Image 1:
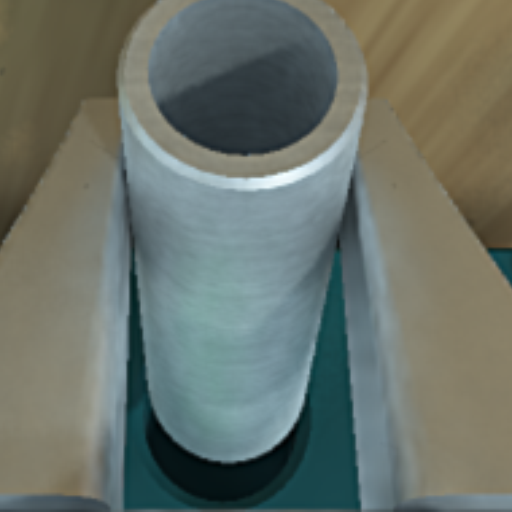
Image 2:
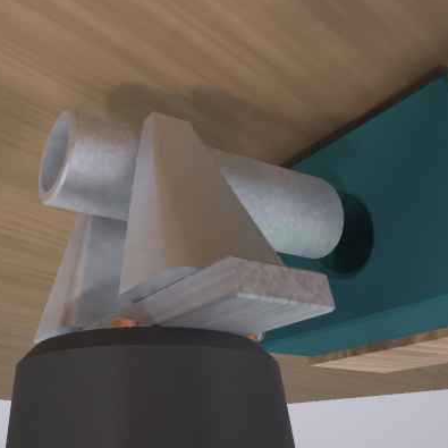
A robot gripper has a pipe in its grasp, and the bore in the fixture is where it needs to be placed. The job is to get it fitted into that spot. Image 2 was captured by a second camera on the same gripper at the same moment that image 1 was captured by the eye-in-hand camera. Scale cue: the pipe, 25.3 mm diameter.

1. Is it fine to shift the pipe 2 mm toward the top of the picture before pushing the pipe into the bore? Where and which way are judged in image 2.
No. That move goes the wrong way. Move the pipe 2 mm toward the bottom of the picture. Then slide it straight in.

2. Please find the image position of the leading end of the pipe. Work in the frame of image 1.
(226, 375)

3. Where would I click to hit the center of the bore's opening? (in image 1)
(220, 410)

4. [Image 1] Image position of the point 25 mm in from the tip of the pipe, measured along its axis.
(229, 315)

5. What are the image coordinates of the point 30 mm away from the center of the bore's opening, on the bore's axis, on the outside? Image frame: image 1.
(225, 345)

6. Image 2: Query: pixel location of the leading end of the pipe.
(311, 216)

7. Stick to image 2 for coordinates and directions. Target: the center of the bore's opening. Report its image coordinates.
(334, 229)

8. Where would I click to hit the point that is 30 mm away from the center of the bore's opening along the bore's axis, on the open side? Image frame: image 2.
(264, 212)

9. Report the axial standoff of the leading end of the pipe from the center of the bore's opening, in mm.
10 mm

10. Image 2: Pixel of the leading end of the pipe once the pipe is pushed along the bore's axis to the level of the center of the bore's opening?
(334, 221)

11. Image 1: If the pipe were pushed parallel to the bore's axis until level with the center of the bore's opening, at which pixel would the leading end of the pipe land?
(225, 396)
